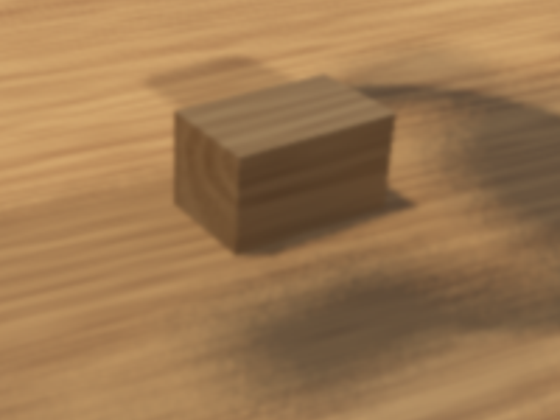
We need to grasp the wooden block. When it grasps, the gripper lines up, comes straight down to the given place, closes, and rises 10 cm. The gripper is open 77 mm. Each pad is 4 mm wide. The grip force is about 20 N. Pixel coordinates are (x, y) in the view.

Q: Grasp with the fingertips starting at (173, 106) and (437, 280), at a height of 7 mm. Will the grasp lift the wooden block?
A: Yes.
